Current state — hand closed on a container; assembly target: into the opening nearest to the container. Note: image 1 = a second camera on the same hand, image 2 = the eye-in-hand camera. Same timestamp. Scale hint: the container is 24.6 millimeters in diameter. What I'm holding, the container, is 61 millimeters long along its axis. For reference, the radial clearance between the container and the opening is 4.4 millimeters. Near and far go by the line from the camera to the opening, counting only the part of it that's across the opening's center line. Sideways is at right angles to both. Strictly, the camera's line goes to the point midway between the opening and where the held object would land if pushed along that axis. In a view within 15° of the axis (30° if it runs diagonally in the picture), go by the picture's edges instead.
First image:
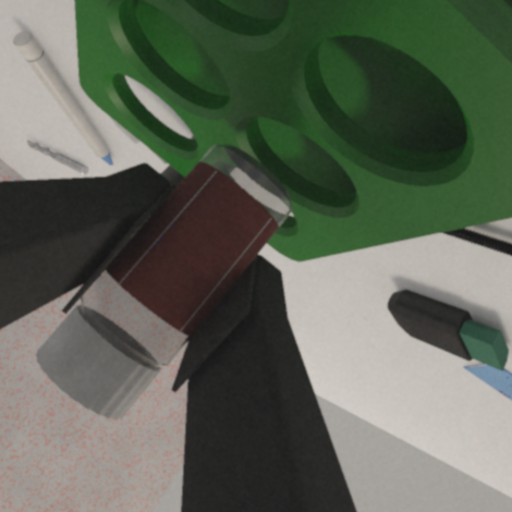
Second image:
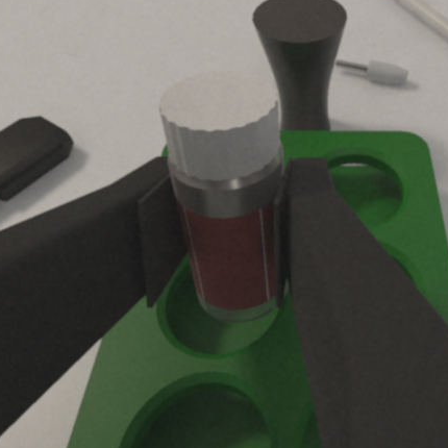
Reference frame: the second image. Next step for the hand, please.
Swing the container's rear end 4° left and 8° towards the camera, pivoting on its leading end. Move the container 6.0 mm left and 5.1 mm away from the camera. Then push it straight in.
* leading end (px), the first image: [257, 173]
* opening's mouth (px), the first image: [295, 170]
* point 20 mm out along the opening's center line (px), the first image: [249, 231]
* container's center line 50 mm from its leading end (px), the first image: [115, 342]
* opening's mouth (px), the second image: [223, 293]
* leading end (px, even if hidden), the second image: [244, 287]
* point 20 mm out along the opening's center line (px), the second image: [211, 256]
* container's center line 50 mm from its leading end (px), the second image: [224, 140]
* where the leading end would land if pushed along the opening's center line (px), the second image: [247, 301]
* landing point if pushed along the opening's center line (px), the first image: [276, 149]
